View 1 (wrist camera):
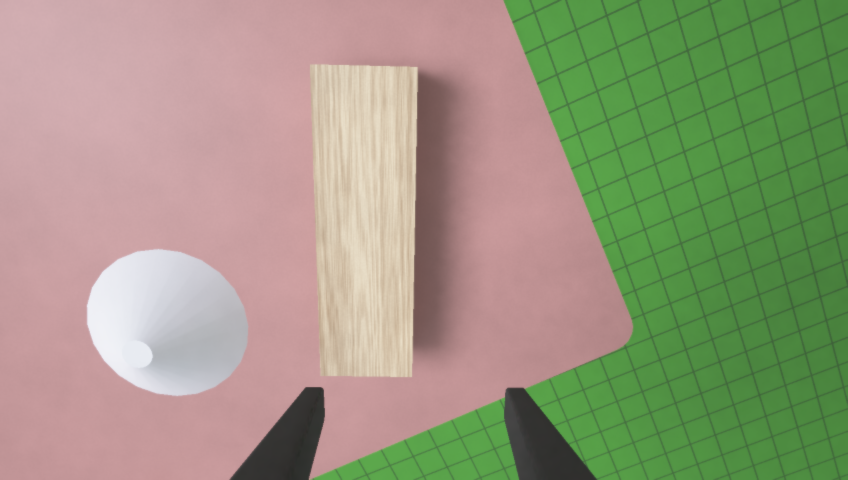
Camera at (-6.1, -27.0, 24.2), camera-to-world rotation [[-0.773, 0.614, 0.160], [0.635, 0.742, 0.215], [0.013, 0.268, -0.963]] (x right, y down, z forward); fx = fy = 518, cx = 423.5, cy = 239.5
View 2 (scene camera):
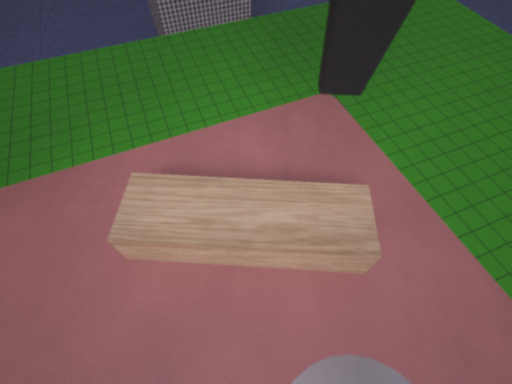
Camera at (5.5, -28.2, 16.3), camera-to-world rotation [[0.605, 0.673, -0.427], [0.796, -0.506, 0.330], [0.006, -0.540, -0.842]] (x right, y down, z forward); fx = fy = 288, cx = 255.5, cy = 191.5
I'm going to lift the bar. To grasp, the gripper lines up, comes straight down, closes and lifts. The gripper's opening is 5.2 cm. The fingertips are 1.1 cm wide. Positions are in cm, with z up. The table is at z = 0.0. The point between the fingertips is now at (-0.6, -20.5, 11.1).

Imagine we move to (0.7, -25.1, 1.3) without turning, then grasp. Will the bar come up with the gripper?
No

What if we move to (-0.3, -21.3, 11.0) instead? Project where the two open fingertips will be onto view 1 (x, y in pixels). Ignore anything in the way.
(297, 388) and (477, 388)

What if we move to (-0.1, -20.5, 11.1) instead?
(311, 411) and (491, 412)
